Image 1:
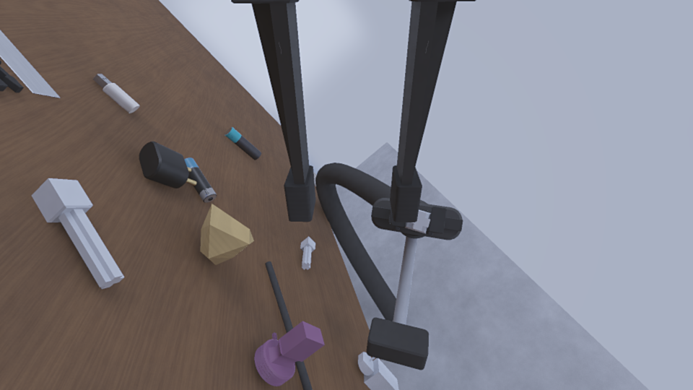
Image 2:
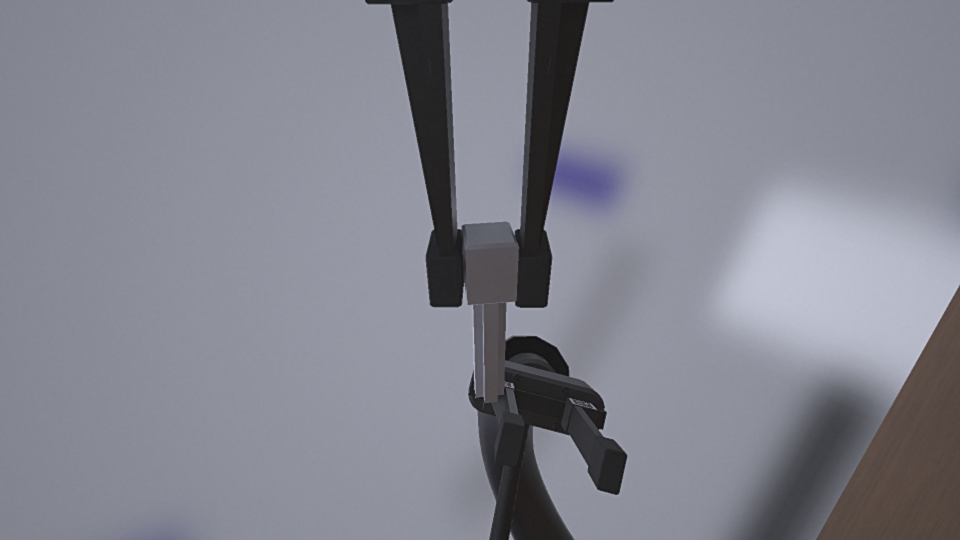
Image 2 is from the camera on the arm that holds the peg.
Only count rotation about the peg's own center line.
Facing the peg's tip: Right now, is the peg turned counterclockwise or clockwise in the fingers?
Clockwise
